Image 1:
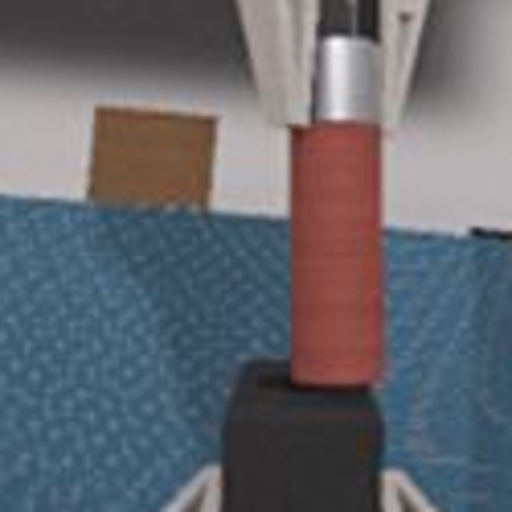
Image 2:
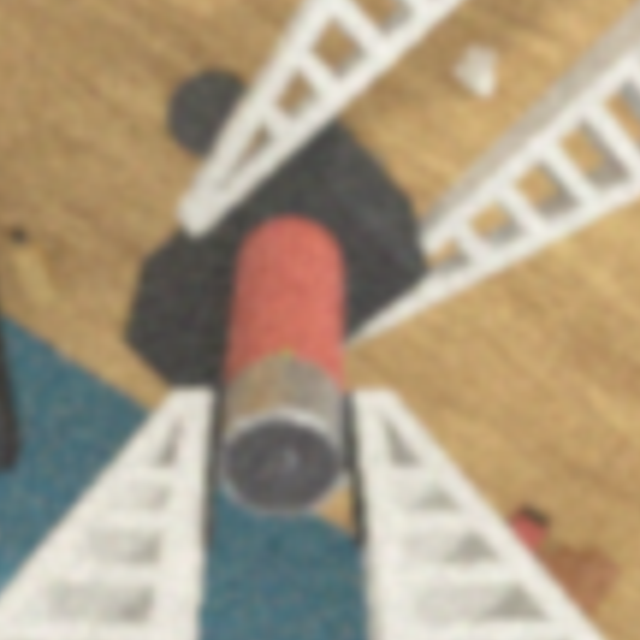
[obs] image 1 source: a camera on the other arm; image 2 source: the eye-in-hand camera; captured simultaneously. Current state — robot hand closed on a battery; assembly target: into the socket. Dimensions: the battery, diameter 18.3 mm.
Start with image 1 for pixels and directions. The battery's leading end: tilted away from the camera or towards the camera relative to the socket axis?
towards
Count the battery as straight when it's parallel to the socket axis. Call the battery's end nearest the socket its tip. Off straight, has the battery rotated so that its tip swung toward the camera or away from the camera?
Toward the camera
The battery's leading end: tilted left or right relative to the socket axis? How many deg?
right, 2°
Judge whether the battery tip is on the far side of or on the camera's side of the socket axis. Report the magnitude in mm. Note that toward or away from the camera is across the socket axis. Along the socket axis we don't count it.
camera's side, 8 mm
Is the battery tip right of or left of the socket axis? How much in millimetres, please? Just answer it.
right, 7 mm
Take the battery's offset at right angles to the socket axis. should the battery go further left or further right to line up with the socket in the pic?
further left
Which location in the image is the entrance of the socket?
[301, 382]
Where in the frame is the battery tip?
[338, 379]
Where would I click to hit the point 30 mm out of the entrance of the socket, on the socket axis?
[304, 234]
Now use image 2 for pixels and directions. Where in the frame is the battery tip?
[289, 263]
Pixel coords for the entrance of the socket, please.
[282, 310]
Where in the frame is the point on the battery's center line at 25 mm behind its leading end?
[286, 330]
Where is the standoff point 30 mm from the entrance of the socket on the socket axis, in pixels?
[282, 386]
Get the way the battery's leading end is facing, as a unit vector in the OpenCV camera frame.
[0.01, -0.39, 0.92]
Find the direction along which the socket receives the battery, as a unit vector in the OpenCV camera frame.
[-0.01, -0.34, 0.94]
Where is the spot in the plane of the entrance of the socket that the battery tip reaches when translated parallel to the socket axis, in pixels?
[289, 258]
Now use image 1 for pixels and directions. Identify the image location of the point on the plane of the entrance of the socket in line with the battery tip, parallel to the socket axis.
[337, 391]
